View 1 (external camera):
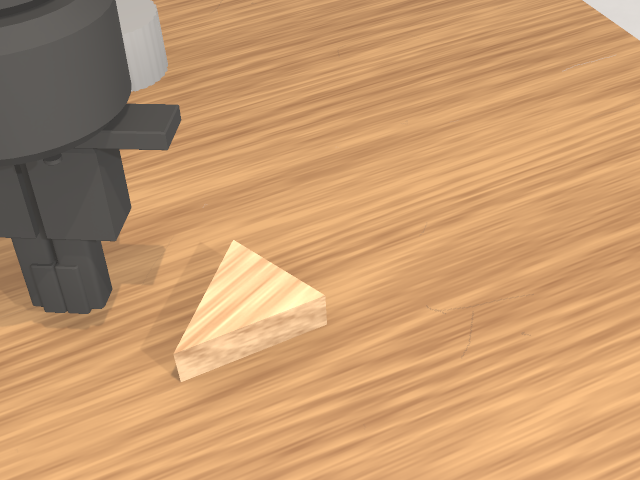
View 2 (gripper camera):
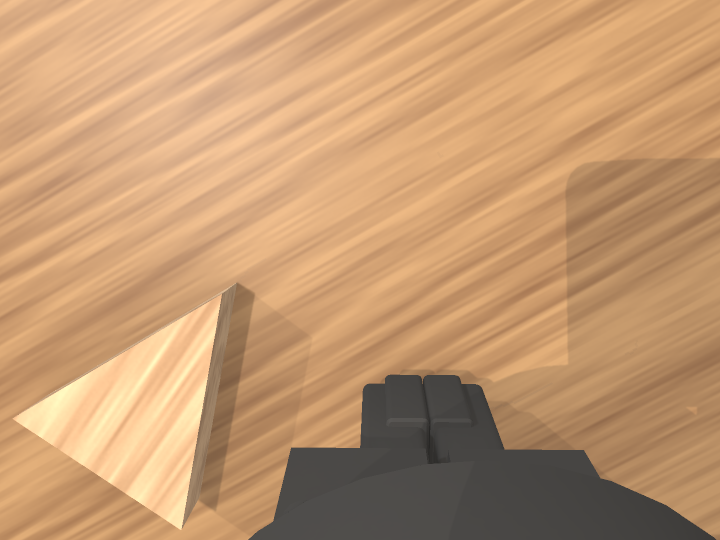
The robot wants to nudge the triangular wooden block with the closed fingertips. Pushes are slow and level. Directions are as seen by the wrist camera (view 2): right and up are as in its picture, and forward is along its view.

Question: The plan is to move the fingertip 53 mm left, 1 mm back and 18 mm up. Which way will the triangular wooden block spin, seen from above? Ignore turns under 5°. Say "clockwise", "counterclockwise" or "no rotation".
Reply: counterclockwise

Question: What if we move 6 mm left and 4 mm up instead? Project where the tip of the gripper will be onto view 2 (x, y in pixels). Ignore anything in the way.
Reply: [394, 384]

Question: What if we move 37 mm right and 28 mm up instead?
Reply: [593, 276]
